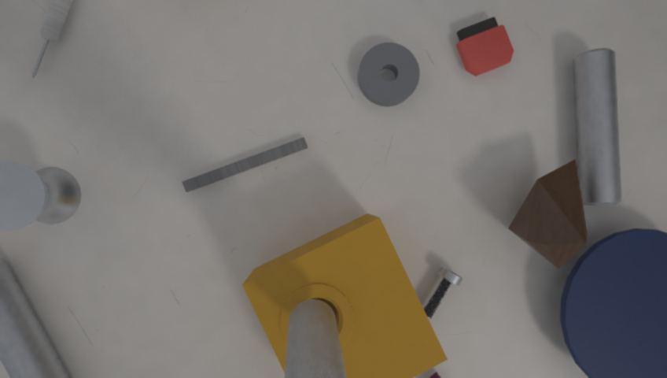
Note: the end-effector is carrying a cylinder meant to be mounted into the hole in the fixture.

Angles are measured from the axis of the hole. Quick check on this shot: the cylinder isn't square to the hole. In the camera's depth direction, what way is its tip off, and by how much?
Toward the camera, 8°

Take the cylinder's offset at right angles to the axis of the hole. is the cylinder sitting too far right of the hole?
no

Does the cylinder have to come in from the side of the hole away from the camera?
No
